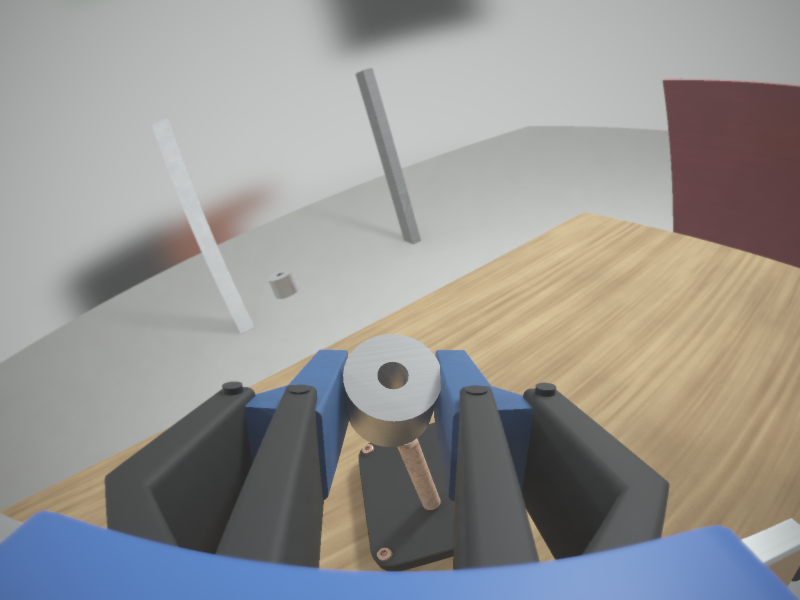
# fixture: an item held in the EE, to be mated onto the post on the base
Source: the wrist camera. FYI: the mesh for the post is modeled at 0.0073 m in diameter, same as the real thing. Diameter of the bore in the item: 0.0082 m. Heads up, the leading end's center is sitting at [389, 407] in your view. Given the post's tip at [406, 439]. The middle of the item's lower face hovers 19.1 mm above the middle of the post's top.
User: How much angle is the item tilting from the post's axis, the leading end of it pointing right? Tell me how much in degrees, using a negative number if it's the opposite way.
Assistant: -11
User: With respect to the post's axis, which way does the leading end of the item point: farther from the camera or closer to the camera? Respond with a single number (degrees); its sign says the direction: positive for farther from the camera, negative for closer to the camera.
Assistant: 28
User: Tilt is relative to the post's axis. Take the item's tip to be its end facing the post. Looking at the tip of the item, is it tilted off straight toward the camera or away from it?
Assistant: Away
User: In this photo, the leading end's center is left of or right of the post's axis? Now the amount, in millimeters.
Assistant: 1 mm left
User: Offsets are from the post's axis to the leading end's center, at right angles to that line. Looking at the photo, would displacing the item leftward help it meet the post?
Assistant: No
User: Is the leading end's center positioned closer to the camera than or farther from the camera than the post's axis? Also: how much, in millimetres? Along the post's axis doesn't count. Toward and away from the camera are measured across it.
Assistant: 3 mm closer
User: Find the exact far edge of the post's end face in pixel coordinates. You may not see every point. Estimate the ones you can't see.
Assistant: [404, 434]
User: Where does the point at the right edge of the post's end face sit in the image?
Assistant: [413, 436]
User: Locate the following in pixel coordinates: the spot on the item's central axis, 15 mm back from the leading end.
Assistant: [392, 384]
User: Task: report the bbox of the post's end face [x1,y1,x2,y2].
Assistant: [398, 433, 413, 445]
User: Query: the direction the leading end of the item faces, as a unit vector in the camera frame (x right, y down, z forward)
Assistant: [-0.07, 0.64, 0.77]
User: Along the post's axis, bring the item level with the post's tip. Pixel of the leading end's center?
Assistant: [405, 447]
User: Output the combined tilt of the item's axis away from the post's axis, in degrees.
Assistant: 30
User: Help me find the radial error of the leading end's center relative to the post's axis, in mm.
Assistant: 4
